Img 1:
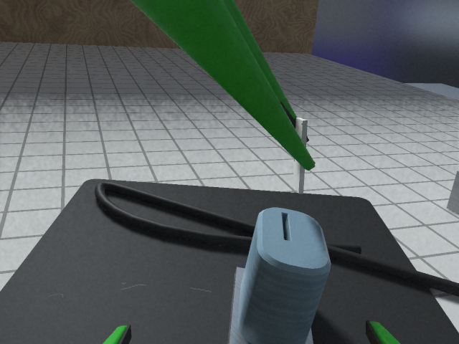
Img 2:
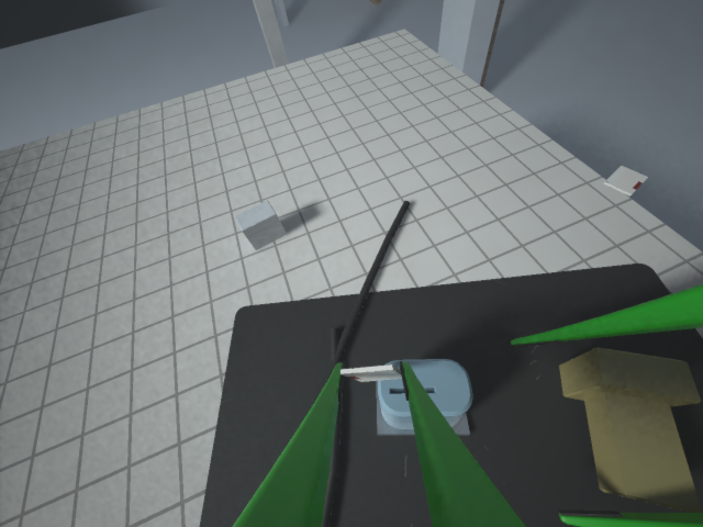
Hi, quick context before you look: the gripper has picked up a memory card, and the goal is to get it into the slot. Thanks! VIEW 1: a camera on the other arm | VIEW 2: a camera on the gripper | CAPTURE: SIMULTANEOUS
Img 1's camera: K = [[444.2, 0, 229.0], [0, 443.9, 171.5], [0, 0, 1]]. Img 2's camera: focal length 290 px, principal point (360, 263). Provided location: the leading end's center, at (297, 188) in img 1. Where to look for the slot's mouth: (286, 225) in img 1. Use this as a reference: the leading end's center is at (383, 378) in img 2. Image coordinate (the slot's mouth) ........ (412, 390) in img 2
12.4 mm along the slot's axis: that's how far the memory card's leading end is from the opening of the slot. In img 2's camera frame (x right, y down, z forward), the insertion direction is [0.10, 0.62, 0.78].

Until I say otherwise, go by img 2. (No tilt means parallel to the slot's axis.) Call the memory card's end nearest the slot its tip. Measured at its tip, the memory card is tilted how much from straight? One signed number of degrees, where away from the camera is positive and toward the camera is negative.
+11.2°

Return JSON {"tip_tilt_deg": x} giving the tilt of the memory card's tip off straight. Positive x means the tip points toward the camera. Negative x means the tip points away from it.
{"tip_tilt_deg": -11.2}

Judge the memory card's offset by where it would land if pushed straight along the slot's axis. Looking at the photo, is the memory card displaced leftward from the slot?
Yes

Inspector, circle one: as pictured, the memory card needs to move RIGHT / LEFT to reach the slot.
Right

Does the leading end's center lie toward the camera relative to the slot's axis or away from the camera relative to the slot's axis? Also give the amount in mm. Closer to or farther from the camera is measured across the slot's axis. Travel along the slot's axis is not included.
Away, 1.9 mm
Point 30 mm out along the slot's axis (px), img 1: (303, 163)
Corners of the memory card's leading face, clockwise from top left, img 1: (292, 183), (296, 183), (303, 193), (298, 193)
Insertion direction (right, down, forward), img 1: [-0.19, 0.91, 0.37]
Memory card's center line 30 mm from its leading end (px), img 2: (367, 370)
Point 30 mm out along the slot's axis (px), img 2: (415, 372)
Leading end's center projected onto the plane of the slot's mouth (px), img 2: (384, 384)
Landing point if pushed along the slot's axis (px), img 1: (291, 211)
